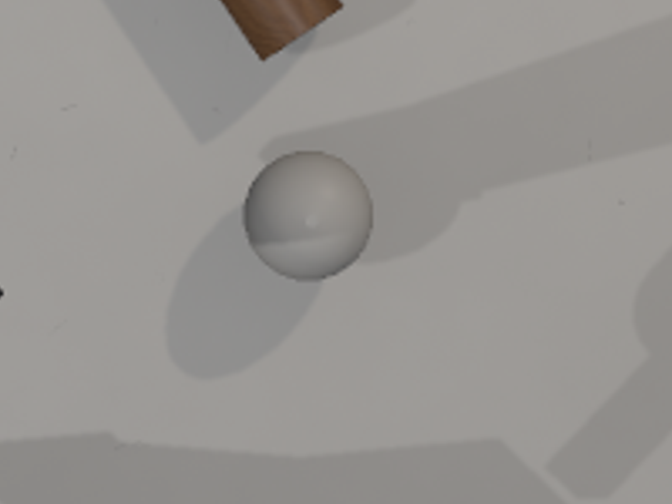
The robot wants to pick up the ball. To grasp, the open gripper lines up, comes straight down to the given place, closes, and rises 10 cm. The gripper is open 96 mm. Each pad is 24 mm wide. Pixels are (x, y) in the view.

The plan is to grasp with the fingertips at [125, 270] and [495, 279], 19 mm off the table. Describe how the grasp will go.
It's held firmly, and lifts cleanly.
